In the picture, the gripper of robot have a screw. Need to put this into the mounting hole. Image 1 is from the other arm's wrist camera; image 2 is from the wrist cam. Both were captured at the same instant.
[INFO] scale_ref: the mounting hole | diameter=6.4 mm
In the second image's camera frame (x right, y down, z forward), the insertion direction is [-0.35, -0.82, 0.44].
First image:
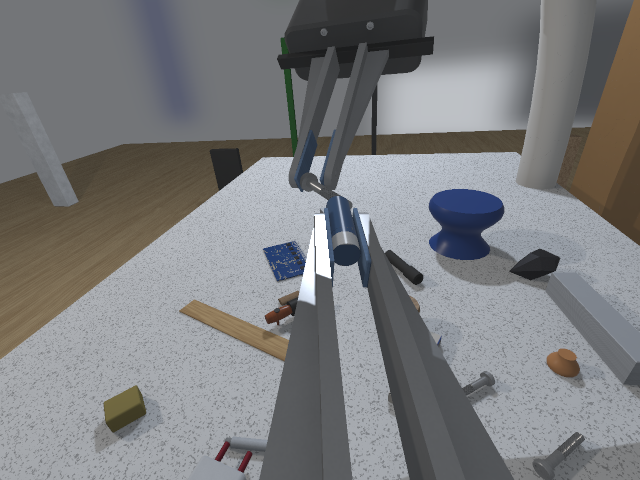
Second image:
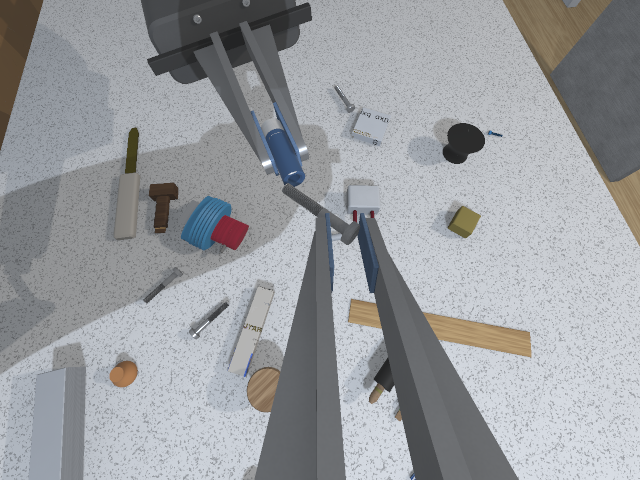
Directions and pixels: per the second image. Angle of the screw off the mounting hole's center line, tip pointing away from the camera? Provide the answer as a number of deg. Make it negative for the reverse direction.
-7

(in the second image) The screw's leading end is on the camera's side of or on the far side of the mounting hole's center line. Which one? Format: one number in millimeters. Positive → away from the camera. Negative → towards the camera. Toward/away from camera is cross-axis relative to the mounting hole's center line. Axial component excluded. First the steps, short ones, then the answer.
The second image: tip at [285, 187], mounting hole at [294, 180]
The first image: tip at [348, 206], mounting hole at [337, 205]
Let g be the gap along the axis, d the offset away from the second image's camera, and s the offset to the right in the second image
s ≈ -5.8 mm
In the second image it looks 1.8 mm out along the axis: 0.8 g + 0.6 d + 0.01 s = 1.8
In the first image it looks -1.5 mm out along the axis: 0.5 g - 0.83 d + 0.23 s = -1.5
Solving: g = 1.5 mm, d = 1.1 mm
Answer: 1.1
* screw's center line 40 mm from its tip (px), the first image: [309, 182]
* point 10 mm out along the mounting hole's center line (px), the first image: [336, 196]
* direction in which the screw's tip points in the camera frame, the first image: [0.50, 0.44, -0.75]
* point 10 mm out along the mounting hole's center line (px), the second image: [301, 195]
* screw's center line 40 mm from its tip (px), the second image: [348, 231]
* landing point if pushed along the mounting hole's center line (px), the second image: [284, 185]
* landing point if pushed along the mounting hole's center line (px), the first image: [348, 208]
